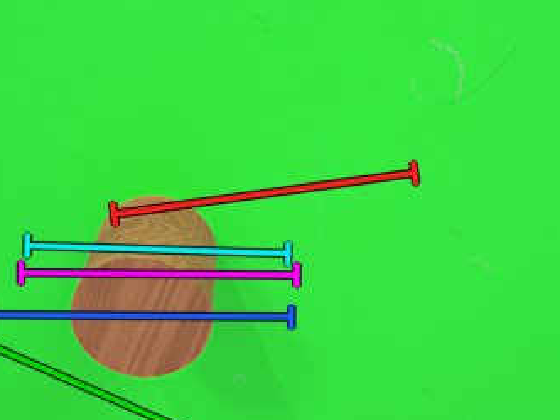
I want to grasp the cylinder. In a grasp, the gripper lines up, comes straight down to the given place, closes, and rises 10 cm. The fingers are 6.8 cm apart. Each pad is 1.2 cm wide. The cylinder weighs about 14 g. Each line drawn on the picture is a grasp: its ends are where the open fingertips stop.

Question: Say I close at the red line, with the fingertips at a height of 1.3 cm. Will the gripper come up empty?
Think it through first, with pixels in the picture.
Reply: Open fingertips: [114, 214] and [414, 172]
Way in: a finger hits the cylinder at [101, 265].
Answer: Yes
